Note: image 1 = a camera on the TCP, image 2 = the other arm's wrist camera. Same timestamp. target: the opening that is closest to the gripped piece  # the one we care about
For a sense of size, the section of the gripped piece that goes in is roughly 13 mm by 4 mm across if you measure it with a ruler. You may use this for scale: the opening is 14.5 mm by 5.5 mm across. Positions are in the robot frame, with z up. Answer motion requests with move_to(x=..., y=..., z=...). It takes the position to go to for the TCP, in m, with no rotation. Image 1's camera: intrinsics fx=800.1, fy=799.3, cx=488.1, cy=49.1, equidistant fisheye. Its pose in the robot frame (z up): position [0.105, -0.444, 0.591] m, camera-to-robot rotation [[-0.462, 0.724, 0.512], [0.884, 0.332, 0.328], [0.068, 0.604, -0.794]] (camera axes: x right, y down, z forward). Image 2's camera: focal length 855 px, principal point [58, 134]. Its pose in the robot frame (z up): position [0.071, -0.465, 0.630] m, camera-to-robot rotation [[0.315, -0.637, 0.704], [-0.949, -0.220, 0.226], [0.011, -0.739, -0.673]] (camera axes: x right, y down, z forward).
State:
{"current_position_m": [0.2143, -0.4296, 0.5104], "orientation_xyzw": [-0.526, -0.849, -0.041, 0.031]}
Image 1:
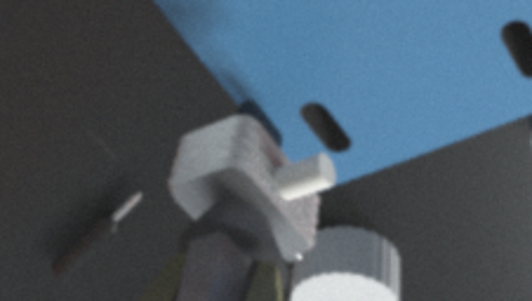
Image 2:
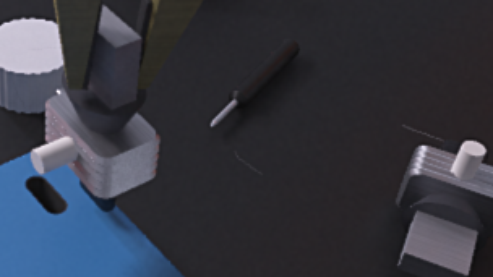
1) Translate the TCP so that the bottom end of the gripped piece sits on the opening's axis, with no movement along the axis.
move_to(x=0.2136, y=-0.4163, z=0.5104)

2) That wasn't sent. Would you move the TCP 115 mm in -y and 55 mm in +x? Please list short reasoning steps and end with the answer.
Now at [0.2143, -0.4296, 0.5104]
Move by [0.0550, -0.1150, 0.0000]
x: 0.2143 + 0.0550 = 0.2693
y: -0.4296 - 0.1150 = -0.5446
z: 0.5104 + 0.0000 = 0.5104
Answer: move_to(x=0.2693, y=-0.5446, z=0.5104)
